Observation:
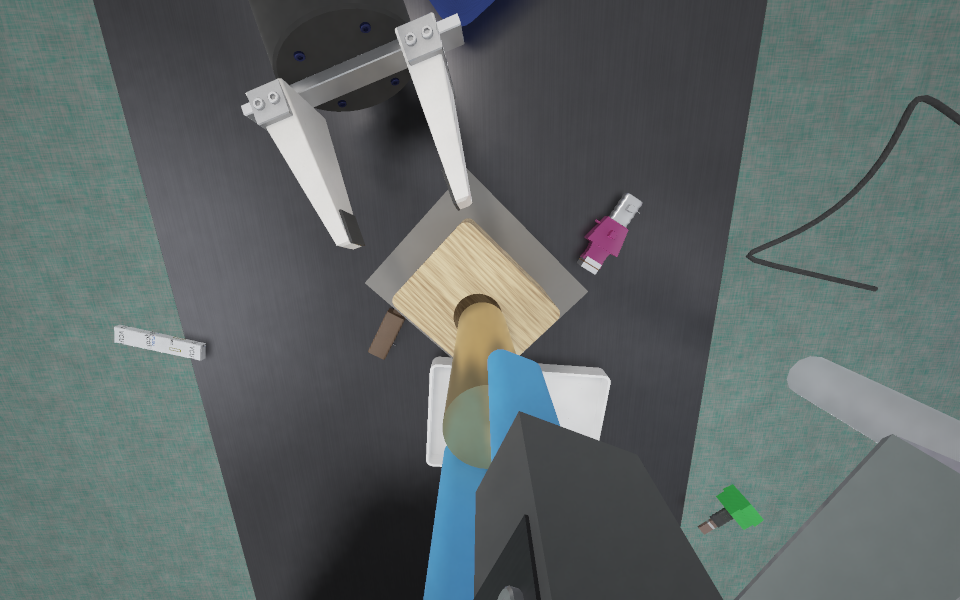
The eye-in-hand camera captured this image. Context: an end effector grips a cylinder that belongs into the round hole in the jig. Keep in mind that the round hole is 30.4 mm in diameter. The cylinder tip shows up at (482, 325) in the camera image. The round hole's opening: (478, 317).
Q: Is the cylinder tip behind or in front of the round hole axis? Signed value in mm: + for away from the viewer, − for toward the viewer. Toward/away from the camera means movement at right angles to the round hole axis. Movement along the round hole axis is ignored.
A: +2.6
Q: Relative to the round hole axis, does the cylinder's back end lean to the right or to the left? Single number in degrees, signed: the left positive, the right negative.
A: -1
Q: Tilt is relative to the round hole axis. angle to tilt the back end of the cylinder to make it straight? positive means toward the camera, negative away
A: -3°
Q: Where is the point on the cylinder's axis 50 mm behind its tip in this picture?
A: (484, 356)
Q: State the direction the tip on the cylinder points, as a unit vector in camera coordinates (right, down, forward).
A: [-0.02, -0.23, 0.97]
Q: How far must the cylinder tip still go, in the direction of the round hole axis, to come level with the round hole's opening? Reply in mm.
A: 8.0 mm
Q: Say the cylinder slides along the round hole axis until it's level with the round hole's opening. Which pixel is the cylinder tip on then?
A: (482, 321)
